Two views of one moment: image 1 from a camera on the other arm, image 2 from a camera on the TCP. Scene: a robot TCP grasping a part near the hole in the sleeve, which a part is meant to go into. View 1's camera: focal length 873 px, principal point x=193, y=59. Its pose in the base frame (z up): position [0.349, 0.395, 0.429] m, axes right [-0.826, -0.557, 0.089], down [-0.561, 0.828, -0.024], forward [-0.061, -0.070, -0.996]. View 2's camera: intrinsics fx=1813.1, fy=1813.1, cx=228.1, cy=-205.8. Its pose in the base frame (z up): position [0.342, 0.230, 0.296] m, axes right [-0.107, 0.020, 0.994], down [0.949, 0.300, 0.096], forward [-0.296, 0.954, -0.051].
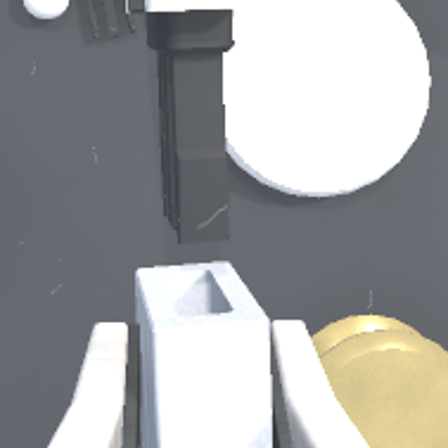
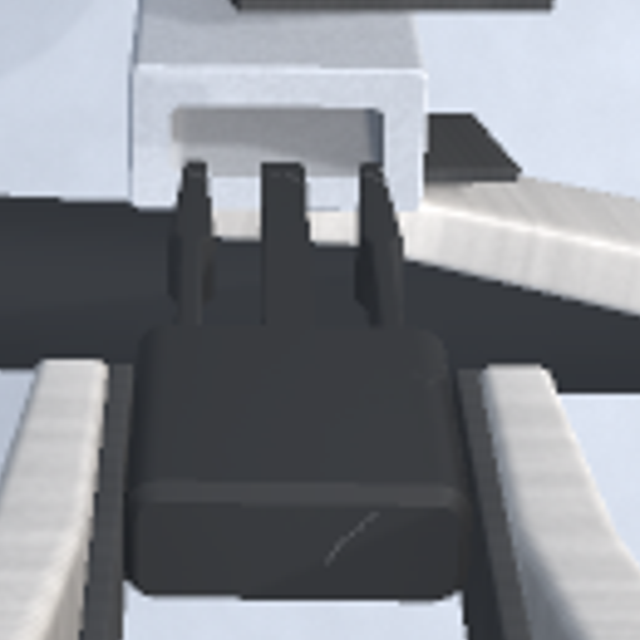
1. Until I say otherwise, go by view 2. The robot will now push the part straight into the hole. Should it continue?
Yes. It's lined up and straight, so guide it straight in.
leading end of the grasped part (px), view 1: x=194, y=226
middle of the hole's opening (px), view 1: x=195, y=291
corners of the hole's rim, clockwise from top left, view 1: x=161, y=273, x=209, y=269, x=235, y=312, x=178, y=317
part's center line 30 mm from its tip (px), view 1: x=187, y=30
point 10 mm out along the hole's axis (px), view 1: x=192, y=227
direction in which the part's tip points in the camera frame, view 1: [0.04, 1.00, 0.05]
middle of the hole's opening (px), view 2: x=277, y=141
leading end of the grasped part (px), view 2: x=282, y=194
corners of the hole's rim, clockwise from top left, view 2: x=170, y=104, x=385, y=108, x=382, y=178, x=170, y=175
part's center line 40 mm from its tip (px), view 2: x=294, y=483
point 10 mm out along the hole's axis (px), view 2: x=279, y=195
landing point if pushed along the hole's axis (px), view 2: x=279, y=140
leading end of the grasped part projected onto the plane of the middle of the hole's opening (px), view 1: x=197, y=291
